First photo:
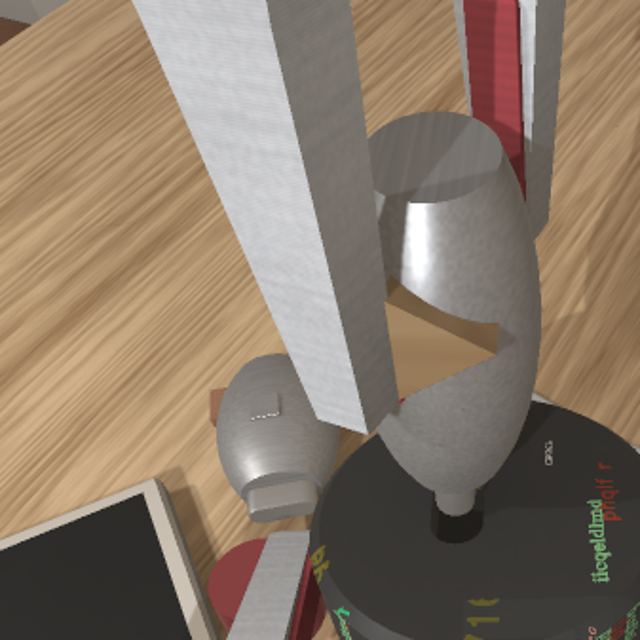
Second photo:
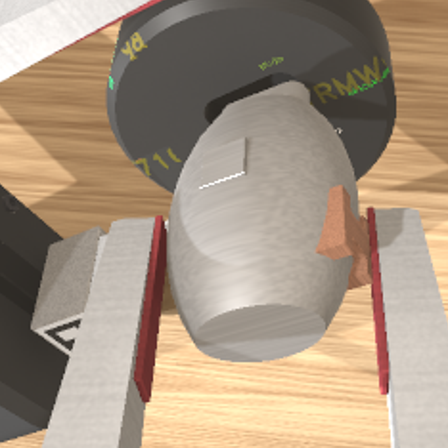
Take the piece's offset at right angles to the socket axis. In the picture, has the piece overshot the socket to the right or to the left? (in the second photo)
It has overshot to the right.
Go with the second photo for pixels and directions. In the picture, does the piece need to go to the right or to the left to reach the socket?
It needs to go to the left.
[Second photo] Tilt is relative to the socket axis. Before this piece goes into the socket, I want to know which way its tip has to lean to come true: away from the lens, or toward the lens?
Away from the lens
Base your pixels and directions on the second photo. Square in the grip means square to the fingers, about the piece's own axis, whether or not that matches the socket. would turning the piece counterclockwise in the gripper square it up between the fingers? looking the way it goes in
no
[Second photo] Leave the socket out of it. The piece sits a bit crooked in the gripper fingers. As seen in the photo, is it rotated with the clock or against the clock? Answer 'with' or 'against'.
against
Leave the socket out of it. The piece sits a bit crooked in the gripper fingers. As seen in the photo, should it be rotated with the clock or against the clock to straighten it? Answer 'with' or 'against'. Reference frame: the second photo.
with
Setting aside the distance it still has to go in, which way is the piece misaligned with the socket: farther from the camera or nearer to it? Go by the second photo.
Nearer
